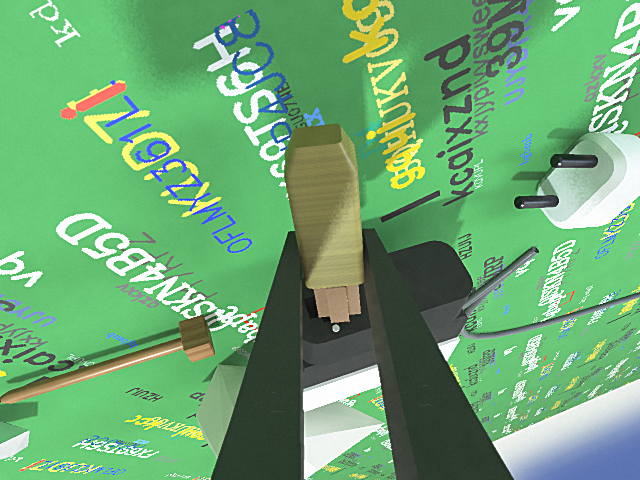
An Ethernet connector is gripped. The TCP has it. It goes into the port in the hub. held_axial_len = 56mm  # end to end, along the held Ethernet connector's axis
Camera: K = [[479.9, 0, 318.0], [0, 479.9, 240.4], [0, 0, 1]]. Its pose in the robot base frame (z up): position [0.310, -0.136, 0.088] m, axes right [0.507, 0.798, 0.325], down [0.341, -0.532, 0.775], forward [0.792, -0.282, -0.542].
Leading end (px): (339, 306)
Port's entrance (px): (326, 303)
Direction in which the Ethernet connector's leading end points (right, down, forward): [0.11, 0.71, 0.70]
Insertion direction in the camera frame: [-0.01, 0.58, 0.82]
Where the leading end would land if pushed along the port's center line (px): (338, 317)
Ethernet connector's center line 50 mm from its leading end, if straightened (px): (350, 187)
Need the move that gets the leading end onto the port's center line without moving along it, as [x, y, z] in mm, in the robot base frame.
[-1.0, -1.5, -5.6]
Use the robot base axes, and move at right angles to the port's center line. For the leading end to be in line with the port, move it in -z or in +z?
-z
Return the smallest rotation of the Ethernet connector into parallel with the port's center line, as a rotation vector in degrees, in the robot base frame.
[6, 10, -3]
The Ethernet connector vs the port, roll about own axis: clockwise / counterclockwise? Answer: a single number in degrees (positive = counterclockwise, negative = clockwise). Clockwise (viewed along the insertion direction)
-17
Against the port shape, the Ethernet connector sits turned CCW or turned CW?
CW
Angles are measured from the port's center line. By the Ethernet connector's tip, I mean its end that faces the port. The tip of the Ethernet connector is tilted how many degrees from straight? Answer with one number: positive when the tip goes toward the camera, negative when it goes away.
+10°
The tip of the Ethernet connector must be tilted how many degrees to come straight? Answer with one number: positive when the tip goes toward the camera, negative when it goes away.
-10°
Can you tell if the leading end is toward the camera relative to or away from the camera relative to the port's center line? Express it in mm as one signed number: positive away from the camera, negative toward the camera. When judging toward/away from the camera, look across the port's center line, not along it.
-4.4
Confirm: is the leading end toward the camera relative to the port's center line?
Yes
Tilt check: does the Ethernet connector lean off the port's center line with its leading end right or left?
Right
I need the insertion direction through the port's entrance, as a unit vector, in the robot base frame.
[0.84, -0.54, 0.00]
